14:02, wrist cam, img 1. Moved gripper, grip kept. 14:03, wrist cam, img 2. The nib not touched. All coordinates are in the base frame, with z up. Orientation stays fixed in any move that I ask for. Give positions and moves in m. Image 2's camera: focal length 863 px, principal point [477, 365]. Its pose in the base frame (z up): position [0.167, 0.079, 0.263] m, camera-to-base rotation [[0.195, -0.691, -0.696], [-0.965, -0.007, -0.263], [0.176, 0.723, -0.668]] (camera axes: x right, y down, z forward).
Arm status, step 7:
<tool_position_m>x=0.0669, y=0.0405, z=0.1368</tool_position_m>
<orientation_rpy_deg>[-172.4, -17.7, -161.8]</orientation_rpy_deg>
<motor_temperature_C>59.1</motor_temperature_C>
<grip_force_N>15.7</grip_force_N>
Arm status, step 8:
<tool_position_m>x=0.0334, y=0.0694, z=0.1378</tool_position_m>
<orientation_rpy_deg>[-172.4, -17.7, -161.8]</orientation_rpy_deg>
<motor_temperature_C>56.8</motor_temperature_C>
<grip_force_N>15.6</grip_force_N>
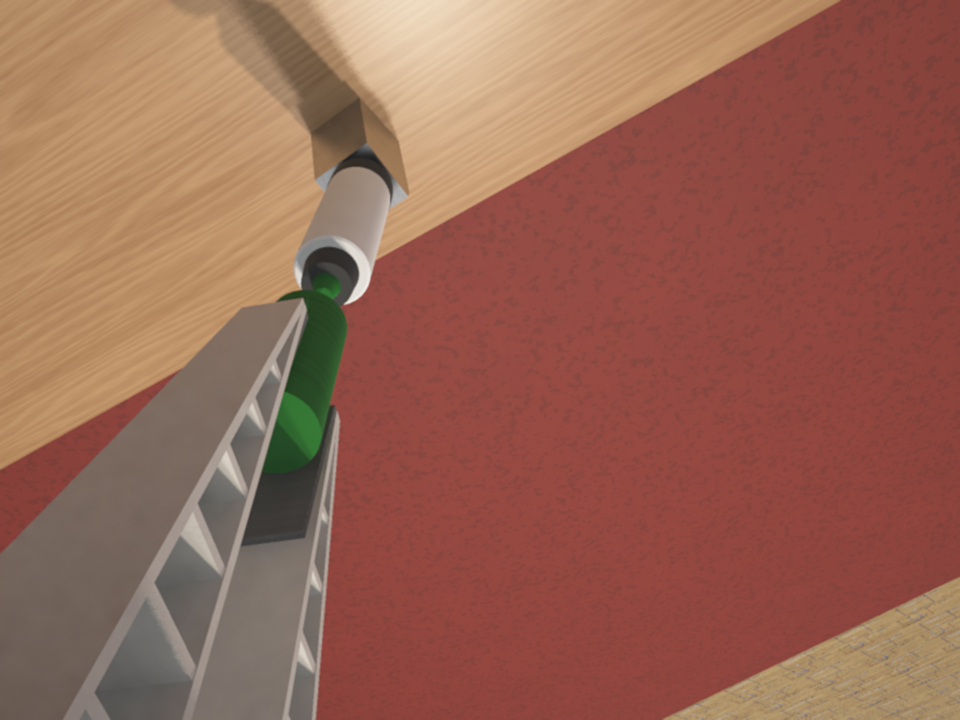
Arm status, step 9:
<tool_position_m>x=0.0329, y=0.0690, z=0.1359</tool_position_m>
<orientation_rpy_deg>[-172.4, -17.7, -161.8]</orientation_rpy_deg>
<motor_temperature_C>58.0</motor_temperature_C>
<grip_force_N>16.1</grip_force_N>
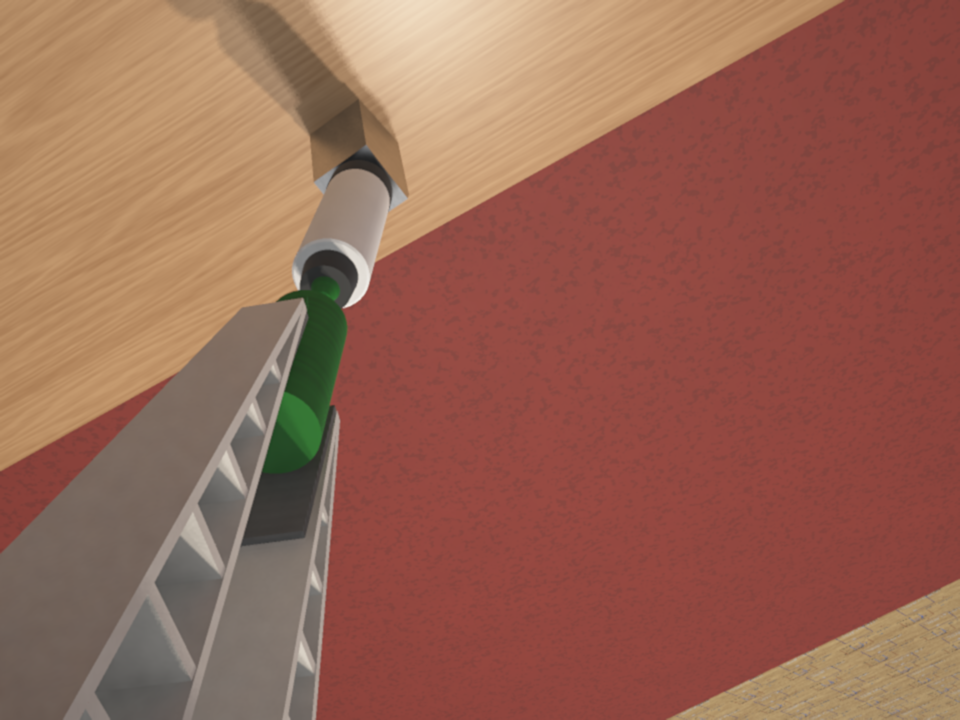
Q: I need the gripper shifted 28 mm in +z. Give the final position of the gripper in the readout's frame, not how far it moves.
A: x=0.0329, y=0.0690, z=0.1639

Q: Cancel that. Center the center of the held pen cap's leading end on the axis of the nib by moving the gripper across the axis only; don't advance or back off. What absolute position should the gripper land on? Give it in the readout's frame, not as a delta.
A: x=0.0343, y=0.0677, z=0.1359

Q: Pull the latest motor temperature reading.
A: 58.0 C
